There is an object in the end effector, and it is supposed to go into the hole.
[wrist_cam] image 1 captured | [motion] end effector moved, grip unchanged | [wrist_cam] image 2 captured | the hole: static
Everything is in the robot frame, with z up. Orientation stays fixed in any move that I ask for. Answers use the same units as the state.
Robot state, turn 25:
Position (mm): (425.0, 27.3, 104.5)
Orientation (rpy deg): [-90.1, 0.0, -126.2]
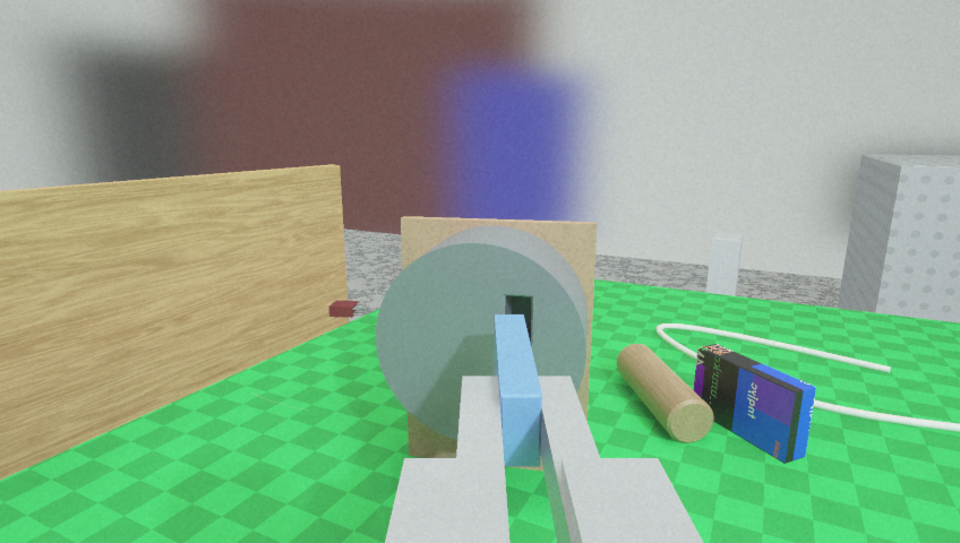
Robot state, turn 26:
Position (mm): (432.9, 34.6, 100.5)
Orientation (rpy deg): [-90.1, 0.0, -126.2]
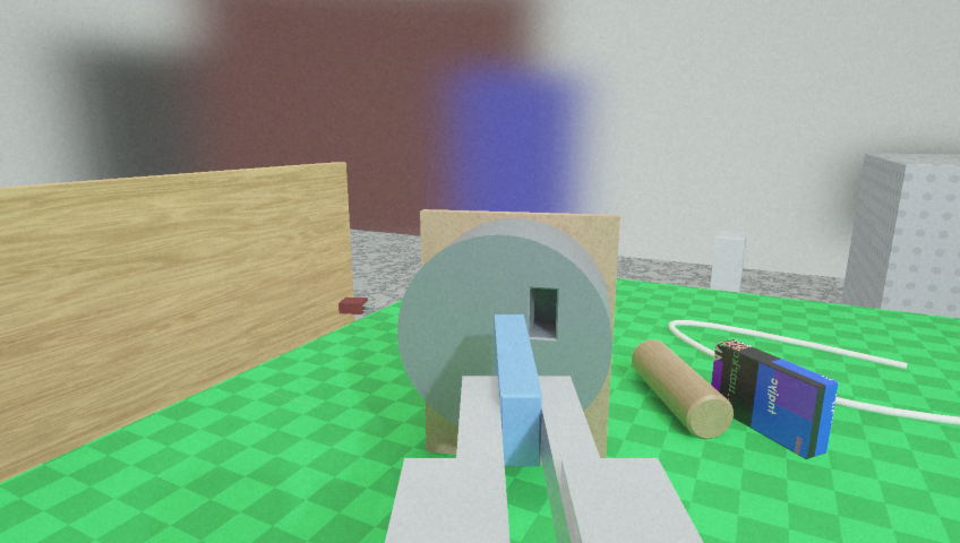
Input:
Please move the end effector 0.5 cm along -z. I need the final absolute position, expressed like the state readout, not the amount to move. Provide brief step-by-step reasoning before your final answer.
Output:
Now at (432.9, 34.6, 100.5)
Move by (0.0, 0.0, -5.0)
x: 432.9 + 0.0 = 432.9
y: 34.6 + 0.0 = 34.6
z: 100.5 - 5.0 = 95.5
Answer: (432.9, 34.6, 95.5)
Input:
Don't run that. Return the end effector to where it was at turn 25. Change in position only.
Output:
(-7.9, -7.3, 4.0)
